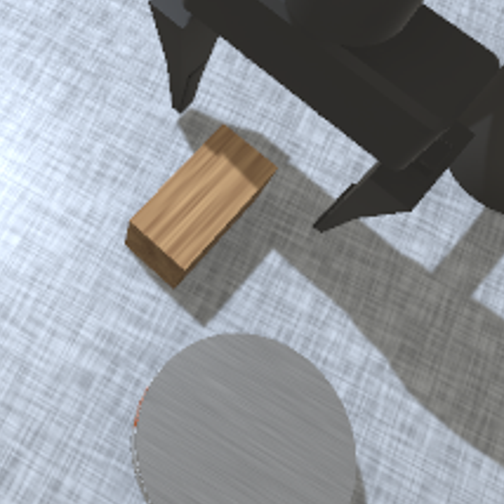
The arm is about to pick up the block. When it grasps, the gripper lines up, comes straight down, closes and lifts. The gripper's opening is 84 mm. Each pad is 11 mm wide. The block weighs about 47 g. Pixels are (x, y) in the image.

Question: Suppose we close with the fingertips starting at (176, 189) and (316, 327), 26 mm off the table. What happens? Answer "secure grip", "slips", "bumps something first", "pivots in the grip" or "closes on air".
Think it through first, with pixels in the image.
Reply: Way in: a finger hits the block at (171, 187).
Answer: bumps something first
